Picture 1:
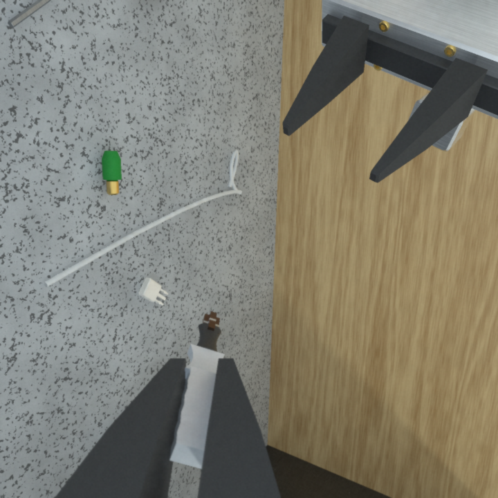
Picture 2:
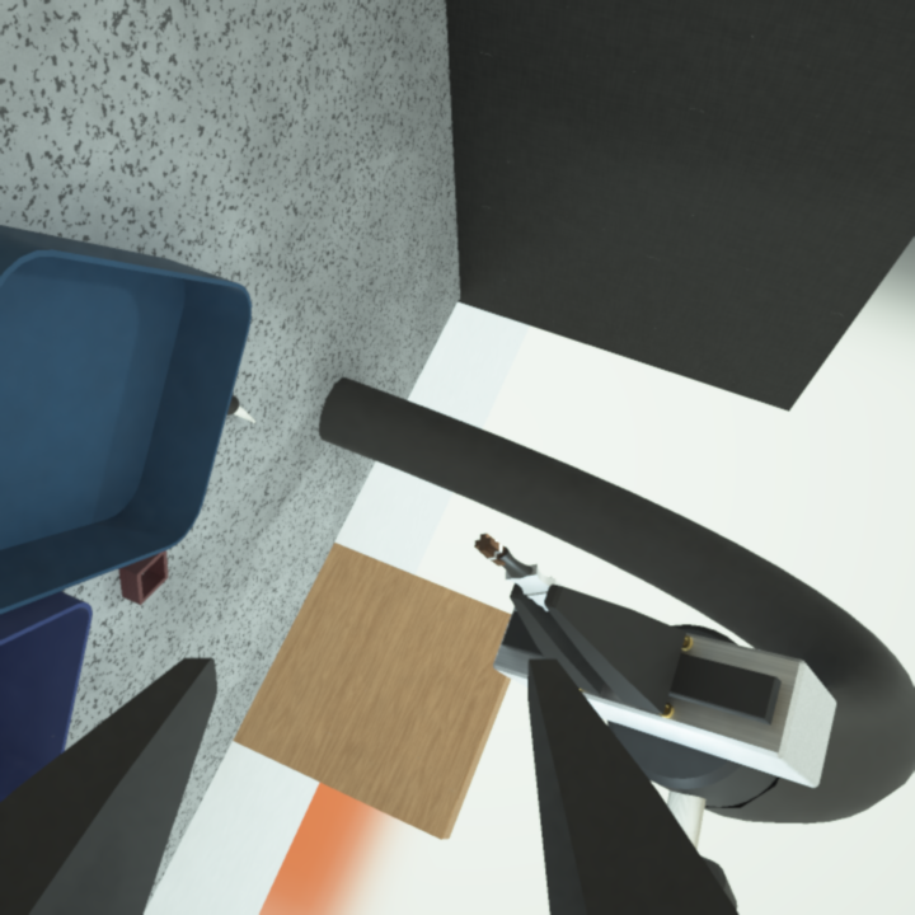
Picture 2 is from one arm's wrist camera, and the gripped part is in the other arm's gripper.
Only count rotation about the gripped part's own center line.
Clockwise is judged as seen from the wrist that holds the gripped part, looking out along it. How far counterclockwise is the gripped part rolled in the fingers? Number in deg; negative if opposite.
-19
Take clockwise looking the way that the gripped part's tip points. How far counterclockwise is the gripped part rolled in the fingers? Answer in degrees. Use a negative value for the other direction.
-19
